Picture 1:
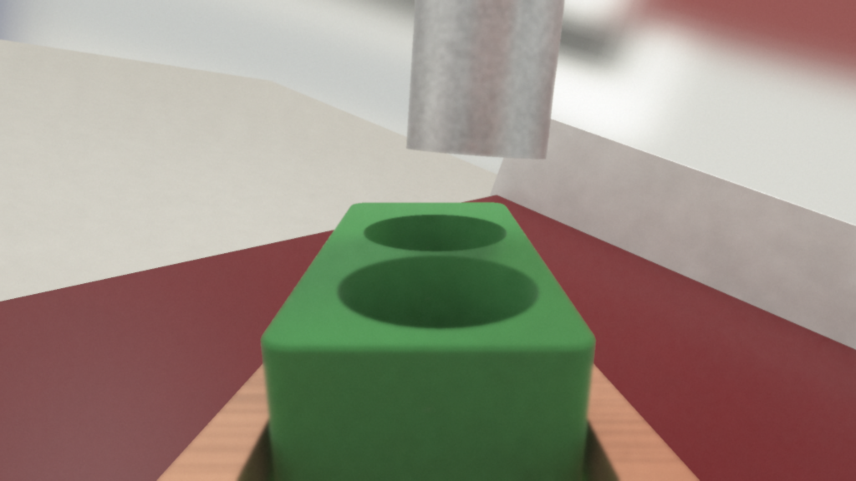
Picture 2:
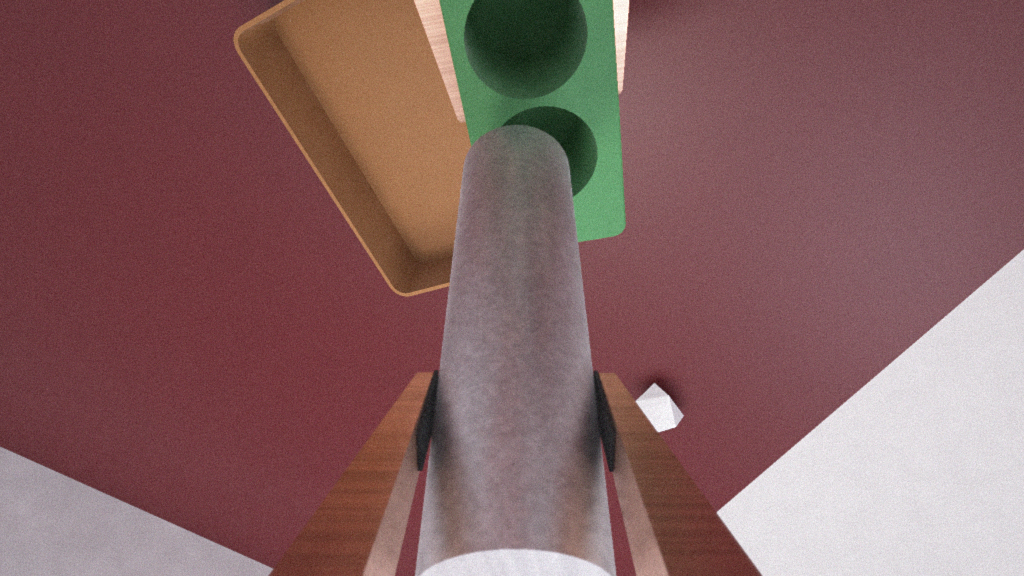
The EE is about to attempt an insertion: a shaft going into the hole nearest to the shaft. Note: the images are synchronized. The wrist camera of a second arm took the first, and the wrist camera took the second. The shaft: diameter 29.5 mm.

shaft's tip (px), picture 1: (475, 153)
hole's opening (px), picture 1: (435, 230)
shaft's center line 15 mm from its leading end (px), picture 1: (482, 79)
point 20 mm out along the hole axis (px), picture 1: (435, 144)
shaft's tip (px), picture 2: (516, 173)
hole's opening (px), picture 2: (543, 159)
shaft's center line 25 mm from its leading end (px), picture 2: (516, 227)
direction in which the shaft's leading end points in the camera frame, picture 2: [0.01, -0.69, 0.73]
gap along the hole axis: 0.0188 m
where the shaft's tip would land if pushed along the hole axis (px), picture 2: (512, 144)
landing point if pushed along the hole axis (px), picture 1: (473, 238)

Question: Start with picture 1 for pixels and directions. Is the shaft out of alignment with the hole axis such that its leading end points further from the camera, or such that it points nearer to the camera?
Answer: nearer

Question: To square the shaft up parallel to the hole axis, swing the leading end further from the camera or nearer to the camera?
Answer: further

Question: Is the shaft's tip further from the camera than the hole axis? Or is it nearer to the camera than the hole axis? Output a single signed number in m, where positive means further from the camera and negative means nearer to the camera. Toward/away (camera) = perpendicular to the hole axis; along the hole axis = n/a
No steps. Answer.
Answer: -0.0061

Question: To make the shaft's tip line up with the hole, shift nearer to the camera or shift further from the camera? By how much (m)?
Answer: 0.0061 m further

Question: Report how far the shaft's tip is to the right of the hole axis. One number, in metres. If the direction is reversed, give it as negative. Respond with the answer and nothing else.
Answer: 0.0088

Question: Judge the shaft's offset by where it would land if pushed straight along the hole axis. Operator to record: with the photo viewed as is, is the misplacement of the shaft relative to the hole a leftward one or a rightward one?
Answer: Rightward

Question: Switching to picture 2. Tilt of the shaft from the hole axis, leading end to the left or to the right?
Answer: right

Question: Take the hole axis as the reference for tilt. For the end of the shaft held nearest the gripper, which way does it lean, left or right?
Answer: left
